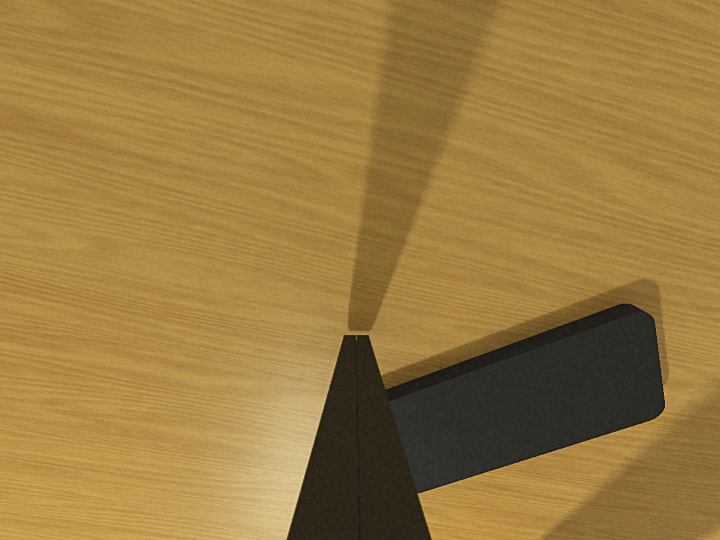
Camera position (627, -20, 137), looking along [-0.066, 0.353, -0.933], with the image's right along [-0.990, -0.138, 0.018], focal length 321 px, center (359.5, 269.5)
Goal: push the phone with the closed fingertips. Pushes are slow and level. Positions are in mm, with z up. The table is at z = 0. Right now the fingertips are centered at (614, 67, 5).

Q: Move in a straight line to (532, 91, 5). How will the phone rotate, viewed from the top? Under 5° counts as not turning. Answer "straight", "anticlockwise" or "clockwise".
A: straight

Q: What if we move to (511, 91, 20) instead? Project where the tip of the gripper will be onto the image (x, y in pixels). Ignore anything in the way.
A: (559, 423)
